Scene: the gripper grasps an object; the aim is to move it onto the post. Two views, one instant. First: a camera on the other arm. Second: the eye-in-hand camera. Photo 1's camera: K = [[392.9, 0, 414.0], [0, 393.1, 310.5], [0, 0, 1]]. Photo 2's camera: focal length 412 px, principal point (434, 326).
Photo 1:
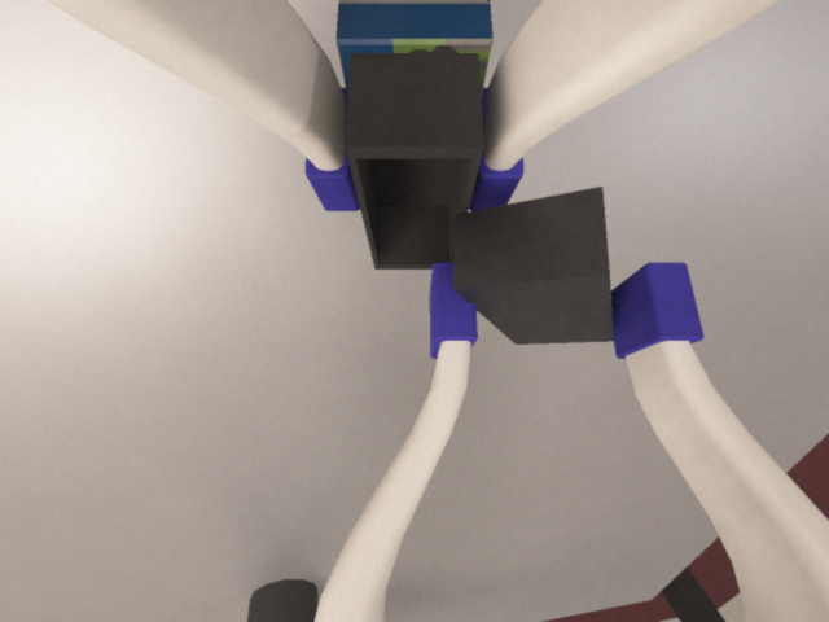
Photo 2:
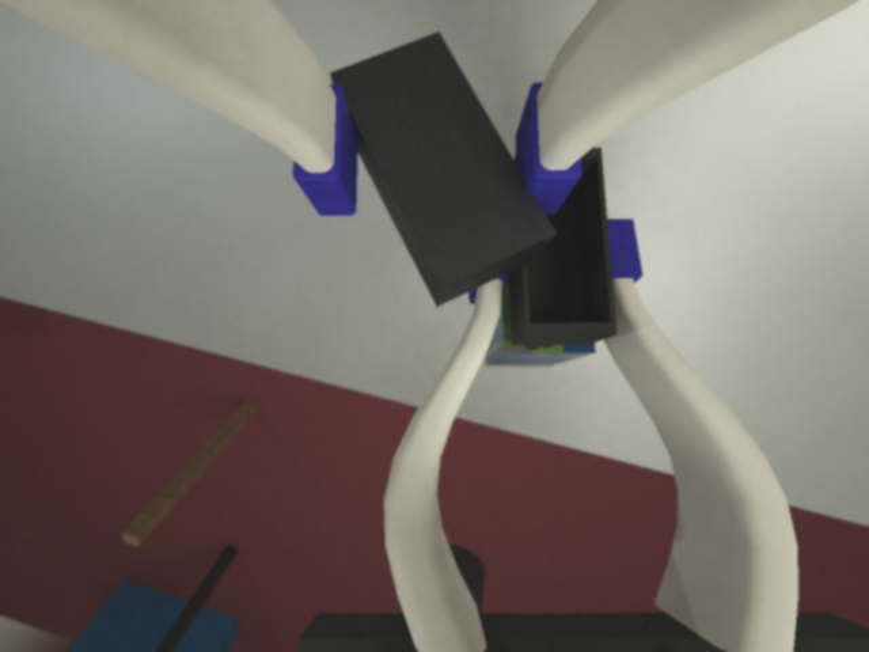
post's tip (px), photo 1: (414, 224)
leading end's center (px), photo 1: (545, 256)
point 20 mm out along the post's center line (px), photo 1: (414, 311)
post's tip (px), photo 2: (565, 237)
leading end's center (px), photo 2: (436, 190)
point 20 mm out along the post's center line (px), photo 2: (594, 199)
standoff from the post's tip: 2 mm
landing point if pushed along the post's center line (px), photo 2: (436, 194)
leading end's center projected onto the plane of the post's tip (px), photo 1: (544, 248)
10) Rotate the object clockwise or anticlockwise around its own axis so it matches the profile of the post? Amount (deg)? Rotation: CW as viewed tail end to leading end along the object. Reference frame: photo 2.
26° clockwise
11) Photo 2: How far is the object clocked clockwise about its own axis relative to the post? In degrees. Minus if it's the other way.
-26
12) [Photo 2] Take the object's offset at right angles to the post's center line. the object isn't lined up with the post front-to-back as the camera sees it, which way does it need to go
forward, toward the camera
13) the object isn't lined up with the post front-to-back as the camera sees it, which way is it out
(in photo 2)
back, away from the camera
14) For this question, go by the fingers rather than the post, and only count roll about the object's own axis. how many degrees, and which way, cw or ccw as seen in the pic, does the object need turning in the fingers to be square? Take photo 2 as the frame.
26° cw
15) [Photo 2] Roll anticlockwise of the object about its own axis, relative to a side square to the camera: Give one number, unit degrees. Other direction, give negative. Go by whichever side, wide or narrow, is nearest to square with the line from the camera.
32
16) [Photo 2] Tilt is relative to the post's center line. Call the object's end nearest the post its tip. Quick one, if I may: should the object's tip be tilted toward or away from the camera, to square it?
Away
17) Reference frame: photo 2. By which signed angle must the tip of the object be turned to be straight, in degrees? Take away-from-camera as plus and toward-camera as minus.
+2°
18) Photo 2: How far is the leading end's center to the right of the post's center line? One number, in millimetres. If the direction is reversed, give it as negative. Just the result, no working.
-35
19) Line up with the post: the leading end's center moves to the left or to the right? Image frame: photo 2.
right
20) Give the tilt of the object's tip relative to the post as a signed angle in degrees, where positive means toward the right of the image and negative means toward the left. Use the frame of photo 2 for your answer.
-3°
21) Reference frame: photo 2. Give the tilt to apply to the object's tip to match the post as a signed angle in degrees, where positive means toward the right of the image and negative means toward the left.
+3°
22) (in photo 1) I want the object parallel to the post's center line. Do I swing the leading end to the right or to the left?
left
